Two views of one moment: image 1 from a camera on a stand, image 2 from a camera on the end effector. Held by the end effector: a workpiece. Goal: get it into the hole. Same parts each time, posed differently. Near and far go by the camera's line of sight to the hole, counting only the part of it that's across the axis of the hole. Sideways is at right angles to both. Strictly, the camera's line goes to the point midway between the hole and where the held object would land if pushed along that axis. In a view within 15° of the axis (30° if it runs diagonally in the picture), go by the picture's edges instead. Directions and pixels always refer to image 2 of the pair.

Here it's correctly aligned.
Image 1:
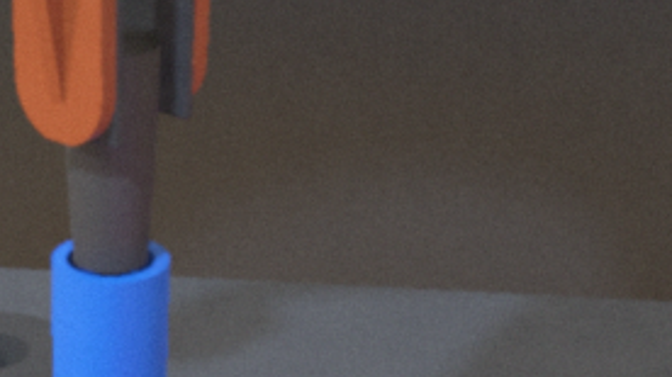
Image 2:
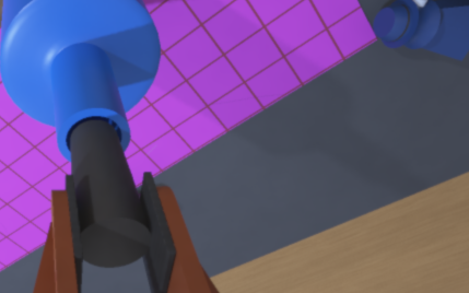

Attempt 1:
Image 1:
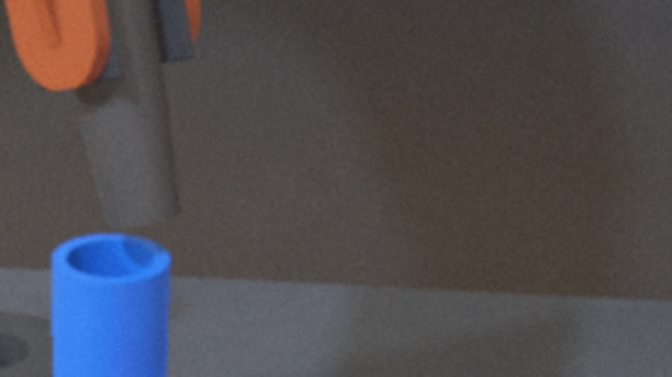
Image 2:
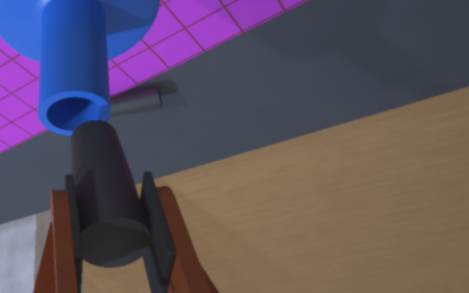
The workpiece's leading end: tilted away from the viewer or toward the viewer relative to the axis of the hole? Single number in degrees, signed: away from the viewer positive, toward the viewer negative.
18
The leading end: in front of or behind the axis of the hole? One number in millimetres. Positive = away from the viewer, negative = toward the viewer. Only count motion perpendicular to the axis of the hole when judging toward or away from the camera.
3.6

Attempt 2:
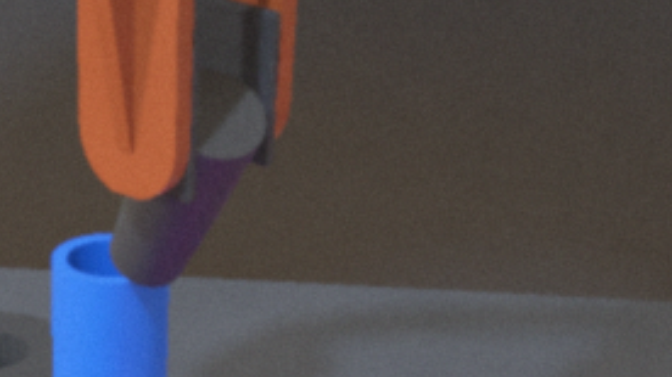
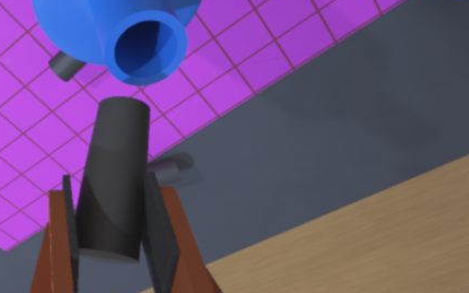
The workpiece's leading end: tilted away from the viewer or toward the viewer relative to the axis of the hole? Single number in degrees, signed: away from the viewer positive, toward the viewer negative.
-26
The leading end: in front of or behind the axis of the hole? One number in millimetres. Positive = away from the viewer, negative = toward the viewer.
11.1

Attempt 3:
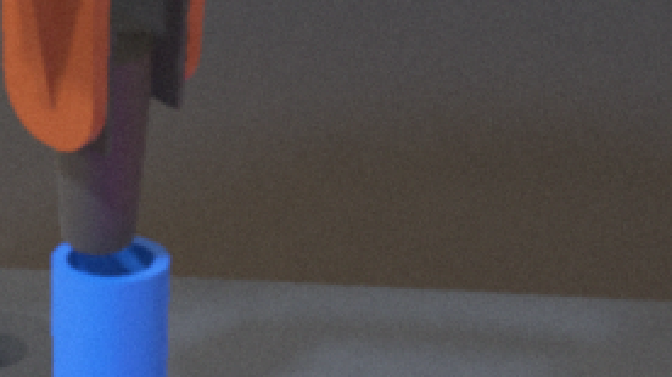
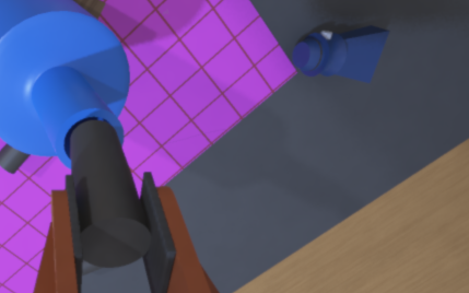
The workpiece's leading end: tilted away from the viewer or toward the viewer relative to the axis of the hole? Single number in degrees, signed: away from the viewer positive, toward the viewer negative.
-4
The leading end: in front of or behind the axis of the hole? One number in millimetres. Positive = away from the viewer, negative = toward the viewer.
-2.8
